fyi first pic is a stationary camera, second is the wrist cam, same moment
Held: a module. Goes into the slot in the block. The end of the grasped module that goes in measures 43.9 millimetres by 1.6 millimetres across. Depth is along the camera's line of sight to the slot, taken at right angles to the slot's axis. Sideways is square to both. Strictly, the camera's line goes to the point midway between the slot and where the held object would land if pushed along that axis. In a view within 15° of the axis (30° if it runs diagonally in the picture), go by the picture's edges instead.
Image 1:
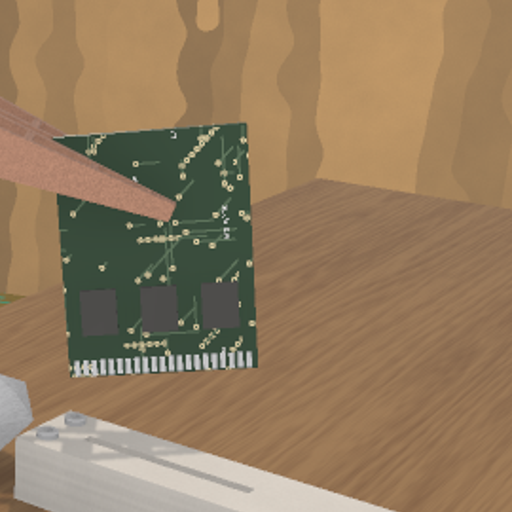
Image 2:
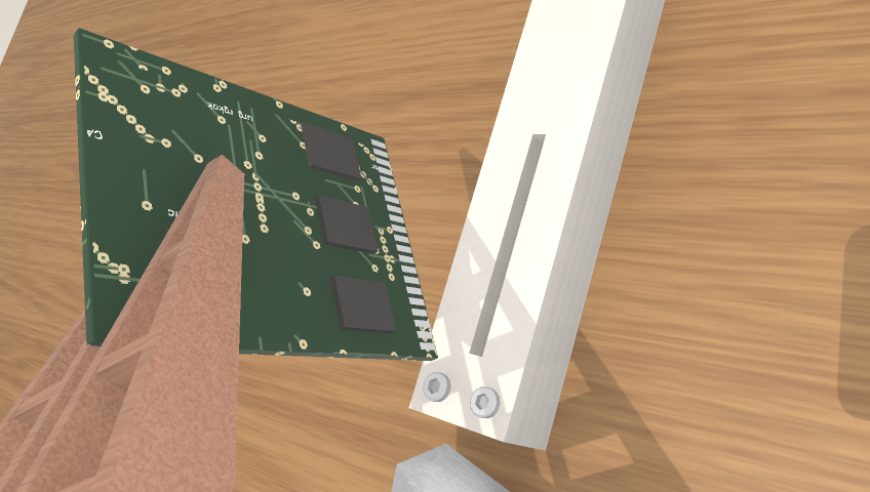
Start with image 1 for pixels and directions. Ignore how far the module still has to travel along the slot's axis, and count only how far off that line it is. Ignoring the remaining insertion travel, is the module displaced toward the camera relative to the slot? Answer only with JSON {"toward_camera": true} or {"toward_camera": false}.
{"toward_camera": false}

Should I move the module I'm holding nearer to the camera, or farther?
I should move it nearer.

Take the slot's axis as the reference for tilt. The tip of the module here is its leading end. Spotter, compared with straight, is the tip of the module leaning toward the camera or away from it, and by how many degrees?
Toward the camera, 8.9°

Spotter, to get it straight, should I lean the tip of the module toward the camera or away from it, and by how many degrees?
Away from the camera, 8.9°

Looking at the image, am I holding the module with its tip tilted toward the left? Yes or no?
No

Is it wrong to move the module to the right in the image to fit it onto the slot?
No
